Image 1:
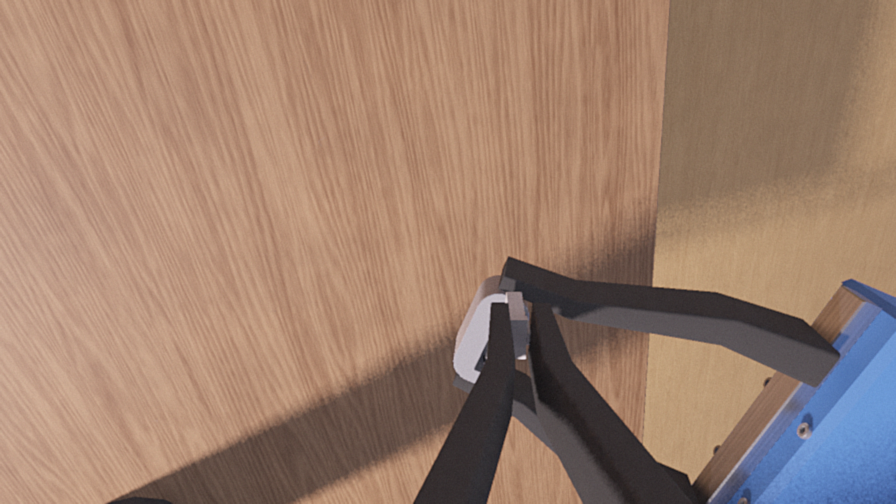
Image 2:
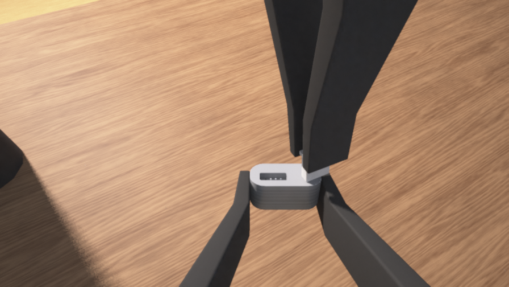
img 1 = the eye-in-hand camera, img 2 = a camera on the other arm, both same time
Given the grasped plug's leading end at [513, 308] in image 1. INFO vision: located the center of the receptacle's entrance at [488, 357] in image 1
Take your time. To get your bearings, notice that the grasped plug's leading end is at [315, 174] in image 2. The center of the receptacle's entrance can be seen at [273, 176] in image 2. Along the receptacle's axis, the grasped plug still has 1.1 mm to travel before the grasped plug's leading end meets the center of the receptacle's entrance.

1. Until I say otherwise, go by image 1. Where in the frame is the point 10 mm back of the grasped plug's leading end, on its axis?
[515, 326]
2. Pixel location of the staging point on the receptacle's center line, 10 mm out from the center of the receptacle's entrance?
[487, 373]
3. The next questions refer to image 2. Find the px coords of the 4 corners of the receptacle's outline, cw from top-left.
[259, 172], [286, 172], [287, 180], [259, 180]
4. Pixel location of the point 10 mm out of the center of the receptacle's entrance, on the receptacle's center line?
[274, 160]
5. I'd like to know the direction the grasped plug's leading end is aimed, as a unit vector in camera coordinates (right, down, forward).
[0.11, 0.78, 0.62]
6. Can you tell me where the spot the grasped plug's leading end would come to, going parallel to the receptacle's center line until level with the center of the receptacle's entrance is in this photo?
[315, 176]
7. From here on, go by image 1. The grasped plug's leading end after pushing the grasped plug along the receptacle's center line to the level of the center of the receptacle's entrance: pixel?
[512, 307]
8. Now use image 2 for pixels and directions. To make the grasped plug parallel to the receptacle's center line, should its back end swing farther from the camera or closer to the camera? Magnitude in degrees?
6.6° farther
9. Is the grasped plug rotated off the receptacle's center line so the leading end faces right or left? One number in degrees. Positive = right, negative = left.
5.0
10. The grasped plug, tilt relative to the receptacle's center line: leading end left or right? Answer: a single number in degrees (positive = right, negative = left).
5.0
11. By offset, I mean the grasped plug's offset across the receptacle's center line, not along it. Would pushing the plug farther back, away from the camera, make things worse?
Yes
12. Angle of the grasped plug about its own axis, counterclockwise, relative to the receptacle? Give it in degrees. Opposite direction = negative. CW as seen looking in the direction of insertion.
22.3
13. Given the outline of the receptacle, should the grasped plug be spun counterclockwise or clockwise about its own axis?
clockwise
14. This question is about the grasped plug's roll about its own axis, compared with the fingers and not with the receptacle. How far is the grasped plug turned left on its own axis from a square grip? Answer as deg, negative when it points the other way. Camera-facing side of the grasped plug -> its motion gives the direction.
-0.9
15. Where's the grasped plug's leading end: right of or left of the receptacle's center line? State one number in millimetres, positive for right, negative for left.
20.5
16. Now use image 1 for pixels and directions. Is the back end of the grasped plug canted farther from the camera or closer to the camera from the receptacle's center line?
farther
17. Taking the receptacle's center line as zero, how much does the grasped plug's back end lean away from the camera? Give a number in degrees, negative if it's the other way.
7.8
